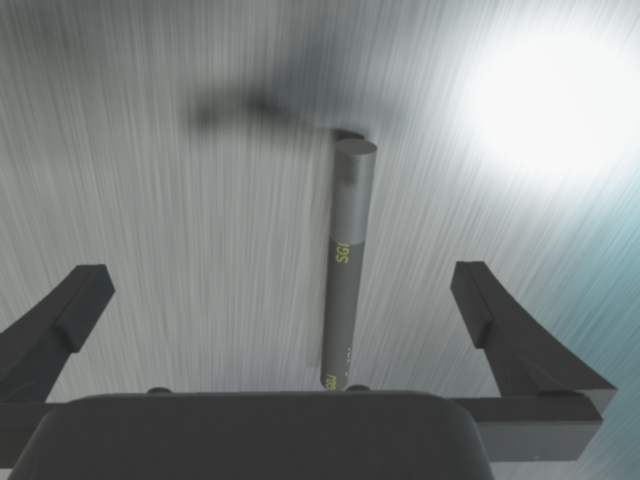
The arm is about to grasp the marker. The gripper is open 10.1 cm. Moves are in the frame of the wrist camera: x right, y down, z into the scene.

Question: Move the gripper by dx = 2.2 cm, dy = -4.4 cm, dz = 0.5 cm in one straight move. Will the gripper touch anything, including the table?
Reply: No.

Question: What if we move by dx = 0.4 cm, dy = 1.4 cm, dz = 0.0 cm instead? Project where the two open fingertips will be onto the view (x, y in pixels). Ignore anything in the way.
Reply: (124, 325) and (464, 322)

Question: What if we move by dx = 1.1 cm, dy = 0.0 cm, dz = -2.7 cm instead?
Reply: (96, 288) and (536, 284)

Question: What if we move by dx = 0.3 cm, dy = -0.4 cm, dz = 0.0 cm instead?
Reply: (122, 264) and (463, 261)

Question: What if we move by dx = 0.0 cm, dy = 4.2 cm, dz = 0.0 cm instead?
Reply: (111, 418) and (452, 414)
